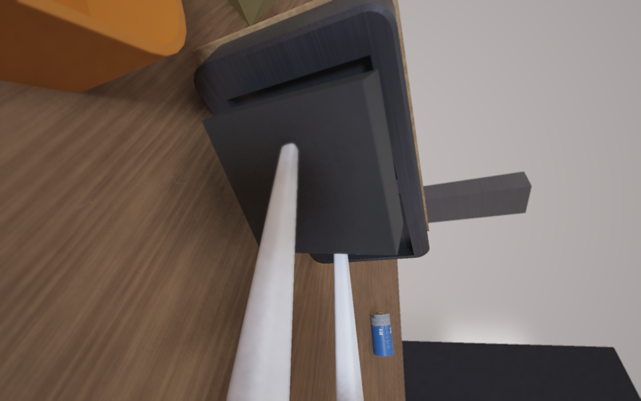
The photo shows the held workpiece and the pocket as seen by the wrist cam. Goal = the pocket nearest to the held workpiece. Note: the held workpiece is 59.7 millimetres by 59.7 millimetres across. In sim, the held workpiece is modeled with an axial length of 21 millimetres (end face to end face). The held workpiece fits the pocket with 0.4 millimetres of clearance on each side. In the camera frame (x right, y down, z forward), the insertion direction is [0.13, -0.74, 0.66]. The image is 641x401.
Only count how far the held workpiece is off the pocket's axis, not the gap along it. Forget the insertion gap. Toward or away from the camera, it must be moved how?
Away from the camera

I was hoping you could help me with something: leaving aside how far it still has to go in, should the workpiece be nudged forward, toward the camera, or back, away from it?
back

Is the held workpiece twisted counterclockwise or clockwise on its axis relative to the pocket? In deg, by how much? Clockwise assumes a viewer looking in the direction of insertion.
0 degrees

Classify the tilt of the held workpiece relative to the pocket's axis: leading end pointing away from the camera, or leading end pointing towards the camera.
Away

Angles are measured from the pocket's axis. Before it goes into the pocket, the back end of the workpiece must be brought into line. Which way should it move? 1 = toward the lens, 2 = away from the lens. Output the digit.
2

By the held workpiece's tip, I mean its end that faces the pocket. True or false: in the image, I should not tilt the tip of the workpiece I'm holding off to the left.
False

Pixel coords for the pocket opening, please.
(318,142)

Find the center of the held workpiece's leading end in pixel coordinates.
(319,165)

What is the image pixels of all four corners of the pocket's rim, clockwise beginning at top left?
(226,100), (370,54), (397,179), (287,197)

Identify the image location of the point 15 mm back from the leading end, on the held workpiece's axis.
(305,181)

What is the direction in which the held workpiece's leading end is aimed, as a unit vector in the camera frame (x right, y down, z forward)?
[0.34, -0.50, 0.79]

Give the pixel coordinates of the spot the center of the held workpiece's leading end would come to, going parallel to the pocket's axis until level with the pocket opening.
(323,141)

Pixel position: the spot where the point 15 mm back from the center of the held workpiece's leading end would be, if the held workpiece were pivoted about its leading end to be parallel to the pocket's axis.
(313,191)
